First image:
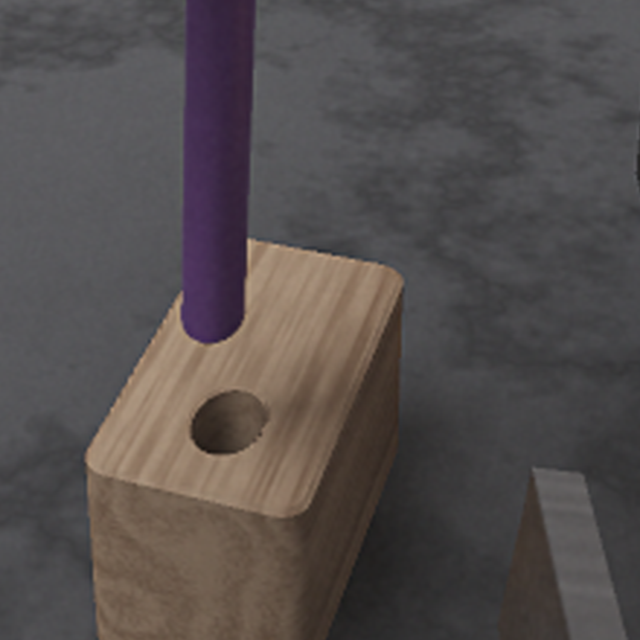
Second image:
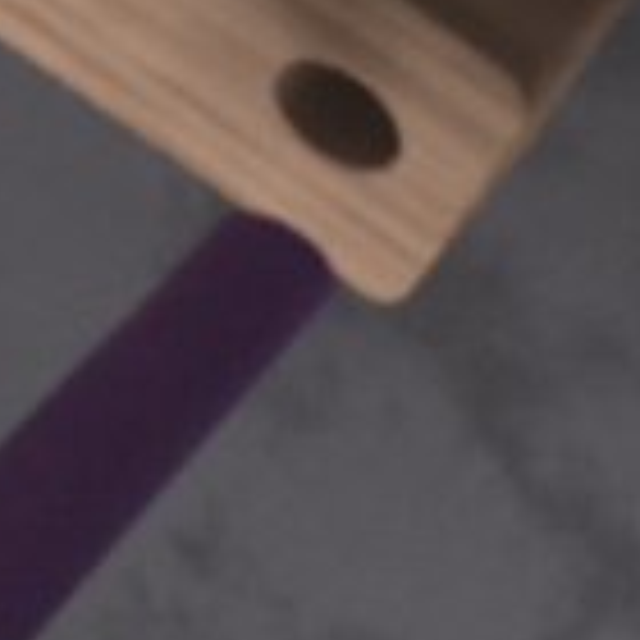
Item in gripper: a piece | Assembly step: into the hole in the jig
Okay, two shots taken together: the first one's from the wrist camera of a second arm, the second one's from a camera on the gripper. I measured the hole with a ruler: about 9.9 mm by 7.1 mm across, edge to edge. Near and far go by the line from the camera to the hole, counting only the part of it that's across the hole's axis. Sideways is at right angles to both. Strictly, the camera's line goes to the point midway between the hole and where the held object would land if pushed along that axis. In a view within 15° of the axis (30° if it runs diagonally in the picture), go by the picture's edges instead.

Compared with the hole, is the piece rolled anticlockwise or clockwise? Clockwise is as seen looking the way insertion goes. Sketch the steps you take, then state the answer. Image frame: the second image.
Across its tip, its midline runs from (226, 226) to (331, 285)
Matched to the hole, that would run from (229, 220) to (328, 291)
So it's rolled about 8° anticlockwise
Answer: Anticlockwise
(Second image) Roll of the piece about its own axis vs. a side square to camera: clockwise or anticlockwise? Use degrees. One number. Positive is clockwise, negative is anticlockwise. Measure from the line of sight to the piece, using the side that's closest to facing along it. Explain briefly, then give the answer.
Across its tip, its midline runs from (226, 226) to (331, 285)
Square to the camera, that would run from (233, 214) to (323, 297)
So it's rolled about 17° anticlockwise
Answer: -17
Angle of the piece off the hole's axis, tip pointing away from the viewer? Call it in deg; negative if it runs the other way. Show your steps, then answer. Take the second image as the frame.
Tip at (278, 255)
30 mm back along its center line: (39, 513)
If it were straight, that would be at (32, 528)
The difference has a component of 14.6 px toward the viewer
At about 11.82 px/mm, that's 14.6 / 11.82 = 1.2 mm
Its back end leans asin(1.2 / 30) = 2° that way, so its tip points away from the viewer
Answer: 2
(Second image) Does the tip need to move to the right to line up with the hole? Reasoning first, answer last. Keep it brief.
Tip at (278, 255), hole at (335, 117)
Gap along the axis ≈ 15.1 mm
Pushed straight in, it lands at (377, 148)
Its miss has a component of 51.7 px to the right
Scale that way ≈ 14.85 px/mm
Offset = 51.7 / 14.85 = 3.5 mm
Answer: No
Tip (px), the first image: (213, 318)
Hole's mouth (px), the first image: (228, 419)
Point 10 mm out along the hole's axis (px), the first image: (226, 338)
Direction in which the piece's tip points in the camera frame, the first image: [0.00, 0.88, 0.48]
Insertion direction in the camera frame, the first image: [0.04, 0.89, 0.46]
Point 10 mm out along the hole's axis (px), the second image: (269, 185)
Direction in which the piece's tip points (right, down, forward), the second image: [0.51, -0.63, 0.58]
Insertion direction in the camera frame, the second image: [0.52, -0.65, 0.55]
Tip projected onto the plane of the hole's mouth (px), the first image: (216, 442)
